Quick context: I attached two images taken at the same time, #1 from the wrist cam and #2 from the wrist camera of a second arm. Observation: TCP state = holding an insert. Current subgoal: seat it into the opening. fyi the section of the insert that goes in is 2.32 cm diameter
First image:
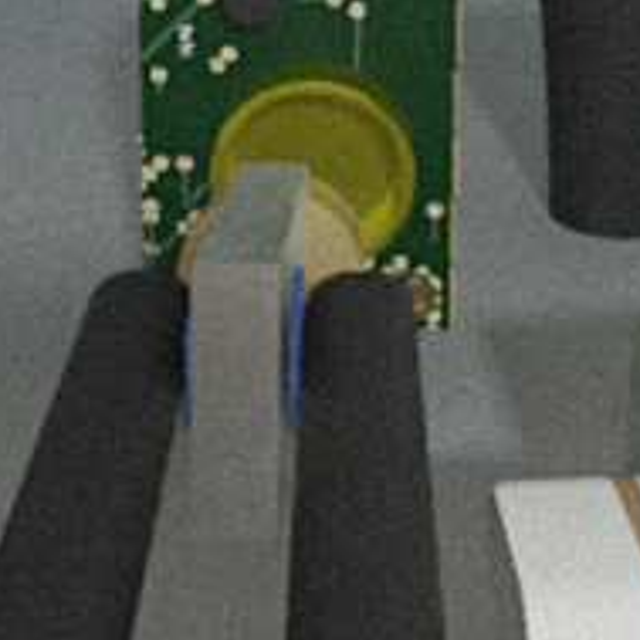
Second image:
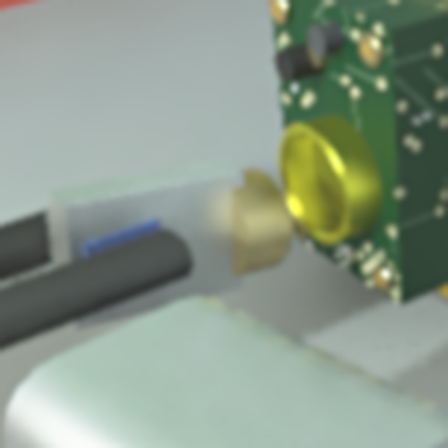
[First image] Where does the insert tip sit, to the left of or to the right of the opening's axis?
left

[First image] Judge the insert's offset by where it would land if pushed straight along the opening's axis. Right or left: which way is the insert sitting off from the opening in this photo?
left

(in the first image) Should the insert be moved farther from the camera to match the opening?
No

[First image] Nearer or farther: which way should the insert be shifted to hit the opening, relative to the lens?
Nearer

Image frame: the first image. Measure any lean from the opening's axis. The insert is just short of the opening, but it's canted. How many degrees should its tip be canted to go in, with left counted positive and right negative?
+2°

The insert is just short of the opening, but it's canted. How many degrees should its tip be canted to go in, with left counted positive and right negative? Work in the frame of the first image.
+2°

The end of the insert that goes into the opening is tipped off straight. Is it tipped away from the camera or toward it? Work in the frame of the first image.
away

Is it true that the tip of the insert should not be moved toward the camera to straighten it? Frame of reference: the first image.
No
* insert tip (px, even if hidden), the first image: (278, 252)
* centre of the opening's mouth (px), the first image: (312, 180)
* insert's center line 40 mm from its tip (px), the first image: (245, 366)
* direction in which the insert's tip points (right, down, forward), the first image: [0.02, -0.09, 1.00]
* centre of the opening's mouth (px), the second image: (311, 186)
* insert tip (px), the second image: (265, 217)
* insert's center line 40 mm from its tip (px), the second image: (104, 252)
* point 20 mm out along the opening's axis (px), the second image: (238, 212)
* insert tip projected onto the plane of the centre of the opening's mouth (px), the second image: (304, 203)
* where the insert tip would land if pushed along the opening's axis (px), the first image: (283, 220)

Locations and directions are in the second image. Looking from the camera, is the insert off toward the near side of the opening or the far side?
Far side
